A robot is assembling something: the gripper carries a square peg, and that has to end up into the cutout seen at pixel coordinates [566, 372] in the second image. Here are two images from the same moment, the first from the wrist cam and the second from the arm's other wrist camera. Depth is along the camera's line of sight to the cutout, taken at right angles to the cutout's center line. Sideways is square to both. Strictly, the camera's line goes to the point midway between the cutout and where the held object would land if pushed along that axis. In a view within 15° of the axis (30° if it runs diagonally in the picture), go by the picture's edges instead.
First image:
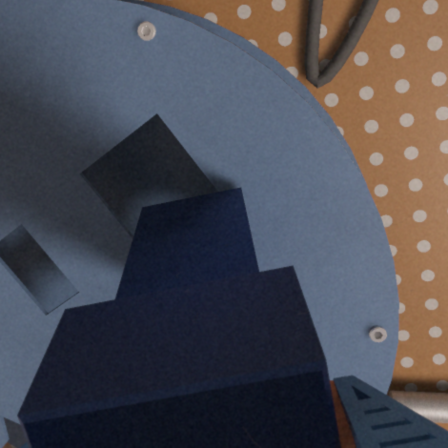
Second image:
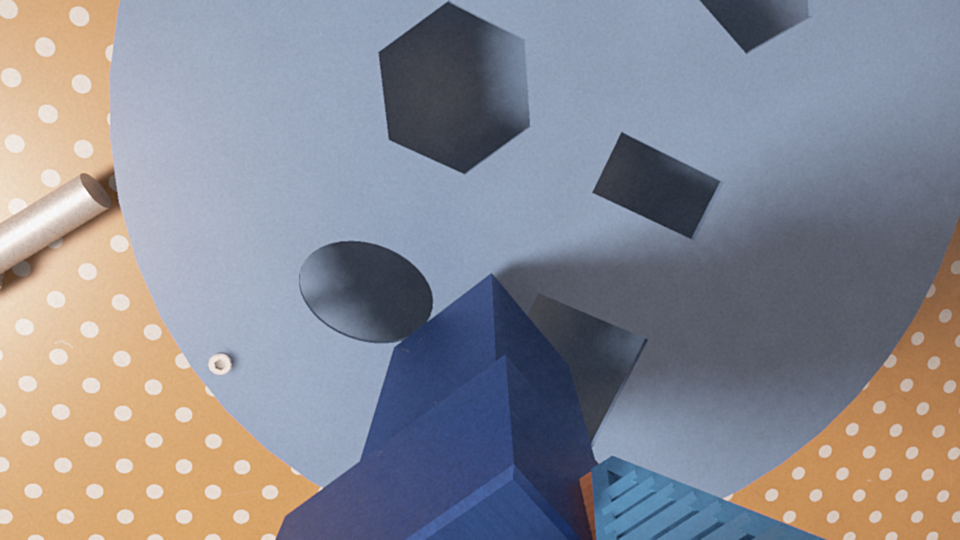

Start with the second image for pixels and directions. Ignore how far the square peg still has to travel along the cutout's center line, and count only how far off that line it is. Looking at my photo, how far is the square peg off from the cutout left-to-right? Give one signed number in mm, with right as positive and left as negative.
-19.3 mm
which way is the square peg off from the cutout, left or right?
left
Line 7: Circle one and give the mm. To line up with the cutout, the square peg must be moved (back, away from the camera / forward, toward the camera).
Back, away from the camera, 19.8 mm
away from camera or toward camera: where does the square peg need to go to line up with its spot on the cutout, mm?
away from camera, 19.8 mm
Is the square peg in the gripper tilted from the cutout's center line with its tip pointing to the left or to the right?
right
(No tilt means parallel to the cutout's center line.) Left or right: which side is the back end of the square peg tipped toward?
Left
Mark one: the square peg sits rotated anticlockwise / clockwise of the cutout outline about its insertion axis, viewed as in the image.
clockwise
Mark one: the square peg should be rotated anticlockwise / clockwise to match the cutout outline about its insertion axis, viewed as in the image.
anticlockwise
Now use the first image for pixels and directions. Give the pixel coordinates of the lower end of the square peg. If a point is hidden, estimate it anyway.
x=202, y=241
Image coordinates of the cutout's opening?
x=150, y=185
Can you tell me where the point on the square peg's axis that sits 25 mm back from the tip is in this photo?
x=202, y=273
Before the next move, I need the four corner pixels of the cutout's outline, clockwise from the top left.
x=79, y=173, x=157, y=113, x=222, y=197, x=143, y=252
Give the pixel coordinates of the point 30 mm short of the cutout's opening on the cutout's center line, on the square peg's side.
x=127, y=213
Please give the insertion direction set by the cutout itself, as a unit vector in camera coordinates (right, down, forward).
[0.15, -0.28, 0.95]
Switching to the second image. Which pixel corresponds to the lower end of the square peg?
x=481, y=354
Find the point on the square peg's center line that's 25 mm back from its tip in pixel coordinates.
x=481, y=394
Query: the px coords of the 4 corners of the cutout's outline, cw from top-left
x=538, y=292, x=648, y=339, x=593, y=447, x=483, y=405
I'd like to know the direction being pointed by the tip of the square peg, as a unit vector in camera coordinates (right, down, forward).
[0.00, -0.29, 0.96]
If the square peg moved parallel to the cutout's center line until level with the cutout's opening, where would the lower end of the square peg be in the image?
x=480, y=350
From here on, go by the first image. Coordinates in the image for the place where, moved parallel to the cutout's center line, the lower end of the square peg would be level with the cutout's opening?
x=203, y=238
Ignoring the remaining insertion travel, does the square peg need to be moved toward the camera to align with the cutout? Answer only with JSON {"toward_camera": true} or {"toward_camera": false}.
{"toward_camera": true}
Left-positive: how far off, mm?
-26.6 mm
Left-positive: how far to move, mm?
26.6 mm
